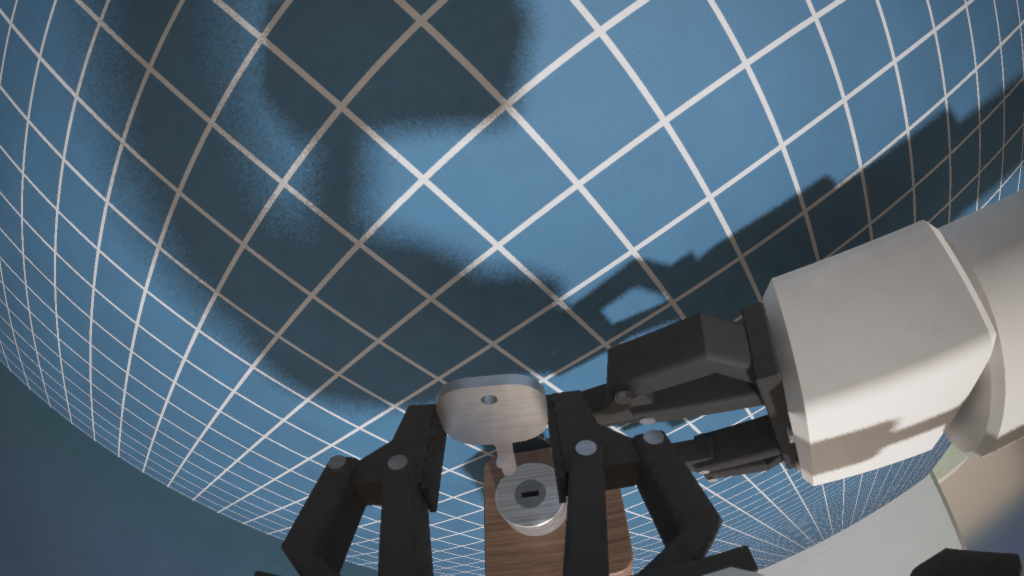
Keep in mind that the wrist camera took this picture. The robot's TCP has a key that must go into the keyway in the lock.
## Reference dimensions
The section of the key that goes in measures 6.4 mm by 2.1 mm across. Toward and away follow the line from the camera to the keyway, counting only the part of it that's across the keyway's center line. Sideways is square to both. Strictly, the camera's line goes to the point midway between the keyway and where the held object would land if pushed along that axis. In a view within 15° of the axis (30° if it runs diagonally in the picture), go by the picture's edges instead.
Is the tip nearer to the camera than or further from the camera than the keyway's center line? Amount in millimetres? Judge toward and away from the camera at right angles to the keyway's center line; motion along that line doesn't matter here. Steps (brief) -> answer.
Tip at [507, 472], keyway at [530, 493]
Gap along the axis ≈ 27.4 mm
Pushed straight in, it lands at [525, 499]
Its miss has a component of 2.9 px nearer to the camera
Scale that way ≈ 2.31 px/mm
Offset = 2.9 / 2.31 = 1.3 mm
Answer: Nearer, 1.3 mm

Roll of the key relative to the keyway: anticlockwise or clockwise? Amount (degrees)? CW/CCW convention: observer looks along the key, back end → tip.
0°

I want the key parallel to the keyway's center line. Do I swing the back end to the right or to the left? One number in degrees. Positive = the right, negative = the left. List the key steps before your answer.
Tip at [507, 472]
50 mm back along its center line: [486, 382]
If it were straight, that would be at [455, 385]
The difference has a component of 28.4 px to the right
At about 4.24 px/mm, that's 28.4 / 4.24 = 6.7 mm
Its back end leans asin(6.7 / 50) = 8° that way, so its tip points to the left
Answer: -8

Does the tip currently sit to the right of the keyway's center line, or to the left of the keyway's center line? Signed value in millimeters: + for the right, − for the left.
-2.8

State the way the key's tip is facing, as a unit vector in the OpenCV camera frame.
[0.09, 0.77, 0.63]
